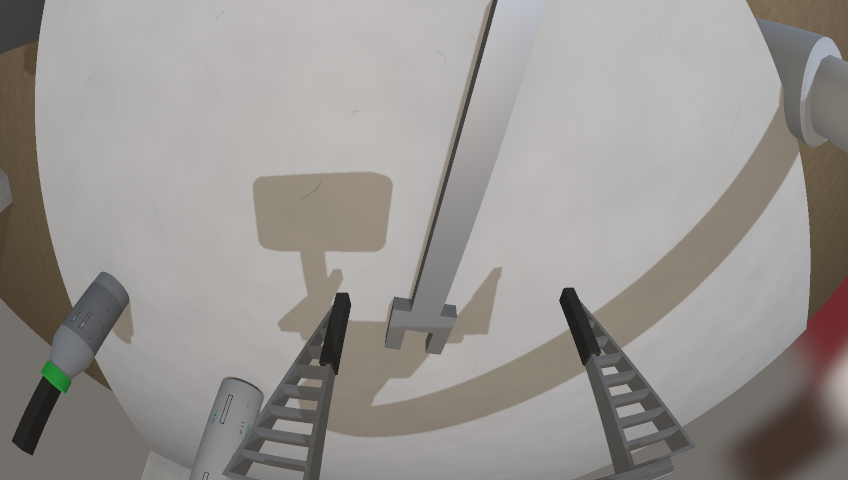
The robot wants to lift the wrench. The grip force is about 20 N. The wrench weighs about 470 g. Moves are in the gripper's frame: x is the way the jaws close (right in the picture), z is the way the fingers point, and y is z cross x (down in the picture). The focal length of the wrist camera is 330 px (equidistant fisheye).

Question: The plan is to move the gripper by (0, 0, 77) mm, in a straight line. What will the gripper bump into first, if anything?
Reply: The table

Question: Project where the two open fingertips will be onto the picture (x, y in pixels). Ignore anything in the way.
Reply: (371, 207) and (521, 206)
